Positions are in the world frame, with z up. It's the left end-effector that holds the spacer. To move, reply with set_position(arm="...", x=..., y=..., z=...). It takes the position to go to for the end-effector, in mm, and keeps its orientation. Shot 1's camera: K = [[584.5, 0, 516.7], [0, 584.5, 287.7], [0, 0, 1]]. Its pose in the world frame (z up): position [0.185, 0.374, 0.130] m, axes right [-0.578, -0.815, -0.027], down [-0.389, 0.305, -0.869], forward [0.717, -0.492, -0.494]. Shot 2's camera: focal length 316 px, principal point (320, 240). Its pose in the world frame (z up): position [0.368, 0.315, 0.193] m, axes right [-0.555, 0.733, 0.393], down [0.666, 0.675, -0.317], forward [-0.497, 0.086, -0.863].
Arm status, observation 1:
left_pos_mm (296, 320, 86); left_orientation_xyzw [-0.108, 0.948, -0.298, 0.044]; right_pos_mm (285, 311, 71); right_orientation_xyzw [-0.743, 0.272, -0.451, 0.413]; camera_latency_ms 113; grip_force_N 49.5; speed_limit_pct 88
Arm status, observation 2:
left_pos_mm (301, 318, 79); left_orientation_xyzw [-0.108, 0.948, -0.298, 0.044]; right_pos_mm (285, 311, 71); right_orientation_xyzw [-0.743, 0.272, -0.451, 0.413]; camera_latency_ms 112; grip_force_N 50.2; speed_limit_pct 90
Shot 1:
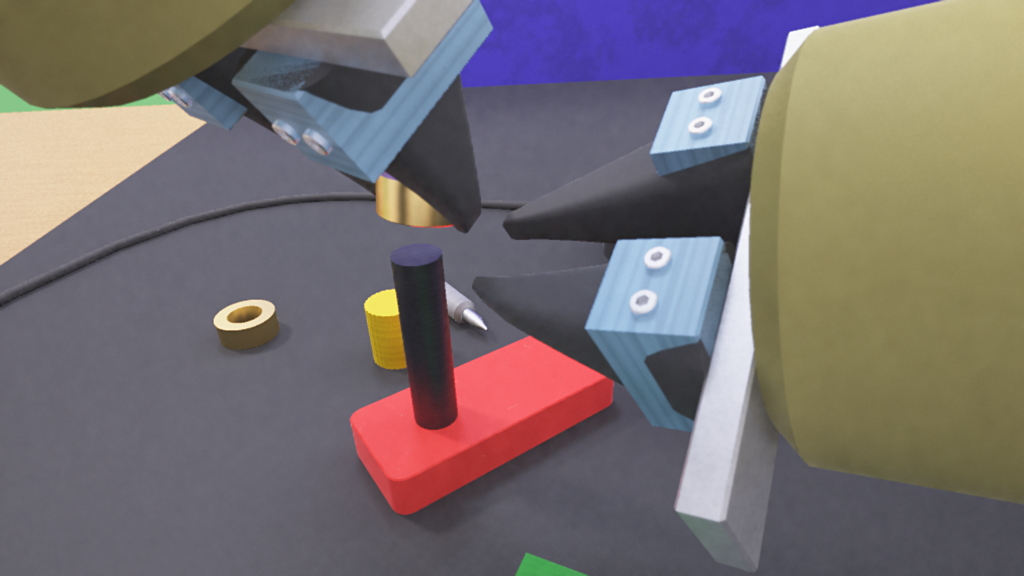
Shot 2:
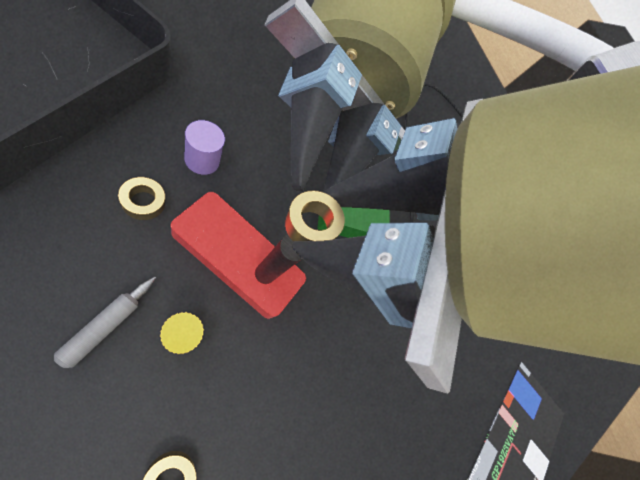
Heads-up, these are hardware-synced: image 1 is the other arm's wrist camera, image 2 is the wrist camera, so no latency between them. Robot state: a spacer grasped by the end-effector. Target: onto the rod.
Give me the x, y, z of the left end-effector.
(301, 318, 79)

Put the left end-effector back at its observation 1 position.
set_position(arm="left", x=296, y=320, z=86)
